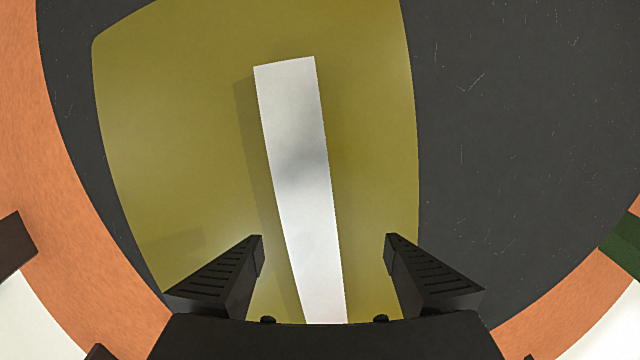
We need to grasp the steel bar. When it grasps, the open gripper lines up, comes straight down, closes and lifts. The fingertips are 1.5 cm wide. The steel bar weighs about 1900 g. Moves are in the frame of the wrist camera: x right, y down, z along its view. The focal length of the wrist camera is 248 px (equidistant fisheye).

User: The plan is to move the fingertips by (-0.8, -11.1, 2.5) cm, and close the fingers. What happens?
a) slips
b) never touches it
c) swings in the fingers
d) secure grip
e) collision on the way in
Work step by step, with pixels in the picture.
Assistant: Open fingertips: (262, 65) and (358, 62)
Their height above the table: 1.8 cm
Way in: a finger hits the steel bar at (259, 74).
Answer: e

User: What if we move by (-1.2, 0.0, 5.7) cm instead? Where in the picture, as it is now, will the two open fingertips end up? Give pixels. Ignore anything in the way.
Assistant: (264, 226) and (348, 226)

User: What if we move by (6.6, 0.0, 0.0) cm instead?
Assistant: (389, 246) and (485, 236)
